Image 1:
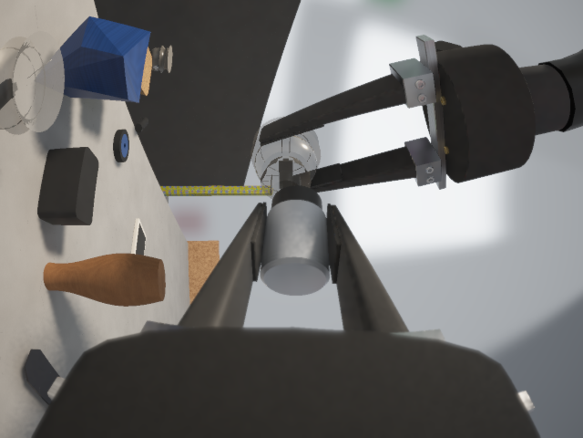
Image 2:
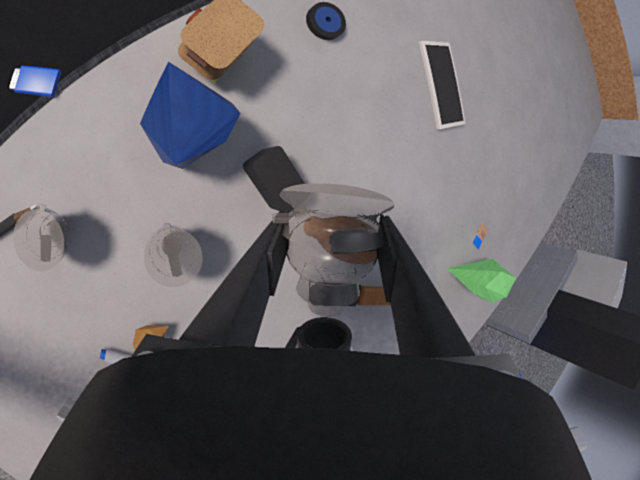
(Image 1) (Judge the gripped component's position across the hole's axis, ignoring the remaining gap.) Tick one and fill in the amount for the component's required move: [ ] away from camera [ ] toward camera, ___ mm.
Toward camera, 3 mm
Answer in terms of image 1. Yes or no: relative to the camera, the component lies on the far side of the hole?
Yes
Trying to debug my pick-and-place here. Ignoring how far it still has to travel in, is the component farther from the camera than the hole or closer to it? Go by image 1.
Farther
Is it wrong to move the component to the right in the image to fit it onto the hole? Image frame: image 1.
No
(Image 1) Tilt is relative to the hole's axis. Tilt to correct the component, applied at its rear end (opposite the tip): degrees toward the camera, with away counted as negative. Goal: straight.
4°
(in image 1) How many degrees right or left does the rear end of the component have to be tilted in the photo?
3° right.
